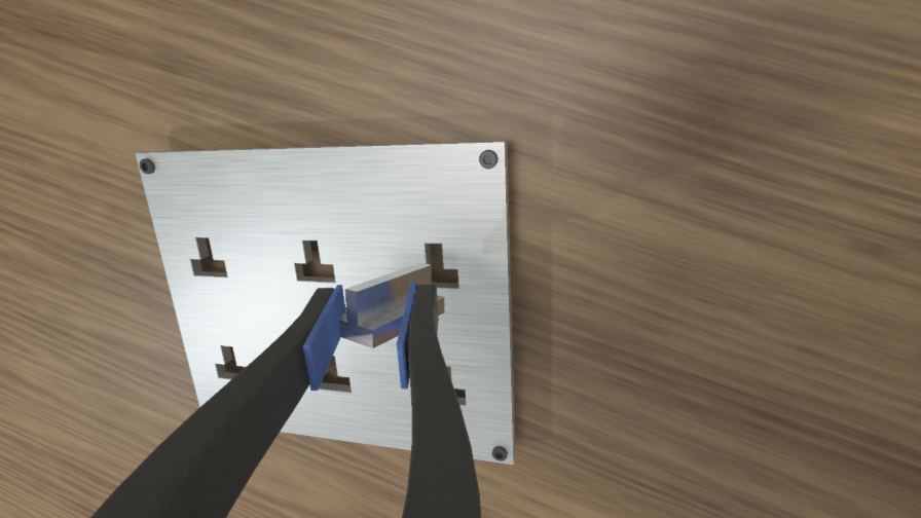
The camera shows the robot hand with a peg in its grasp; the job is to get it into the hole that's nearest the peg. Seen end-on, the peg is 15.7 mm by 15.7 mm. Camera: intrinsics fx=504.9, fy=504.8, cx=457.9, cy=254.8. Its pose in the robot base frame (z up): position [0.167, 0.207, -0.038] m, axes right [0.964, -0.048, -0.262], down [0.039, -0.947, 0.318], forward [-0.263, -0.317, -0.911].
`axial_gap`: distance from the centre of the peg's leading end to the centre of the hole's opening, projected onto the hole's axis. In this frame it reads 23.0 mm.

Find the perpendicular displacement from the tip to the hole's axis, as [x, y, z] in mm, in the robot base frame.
[-4.3, -1.2, 0.0]
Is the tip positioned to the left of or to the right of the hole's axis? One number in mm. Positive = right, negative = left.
4.2
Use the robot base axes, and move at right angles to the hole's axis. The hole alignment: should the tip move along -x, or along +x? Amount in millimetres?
4.3 mm -x
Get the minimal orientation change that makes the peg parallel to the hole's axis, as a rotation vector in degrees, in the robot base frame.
[5, 20, 0]
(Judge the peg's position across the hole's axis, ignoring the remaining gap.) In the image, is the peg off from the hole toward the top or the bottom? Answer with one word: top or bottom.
top
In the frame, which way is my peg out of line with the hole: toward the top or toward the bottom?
top
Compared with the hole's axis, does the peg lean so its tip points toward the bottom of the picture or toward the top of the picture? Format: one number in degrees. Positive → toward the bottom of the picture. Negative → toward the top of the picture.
4
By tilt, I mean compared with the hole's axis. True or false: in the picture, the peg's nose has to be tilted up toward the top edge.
True
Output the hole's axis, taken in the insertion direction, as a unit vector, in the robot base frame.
[0.00, 0.00, -1.00]
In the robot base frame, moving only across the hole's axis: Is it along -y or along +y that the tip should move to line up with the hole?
-y
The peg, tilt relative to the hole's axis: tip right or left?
Right
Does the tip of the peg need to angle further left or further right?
Further left
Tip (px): [426, 286]
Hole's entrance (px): [434, 266]
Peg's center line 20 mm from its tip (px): [385, 302]
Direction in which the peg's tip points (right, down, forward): [0.58, -0.21, 0.79]
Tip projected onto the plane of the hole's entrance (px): [445, 263]
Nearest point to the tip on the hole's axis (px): [414, 288]
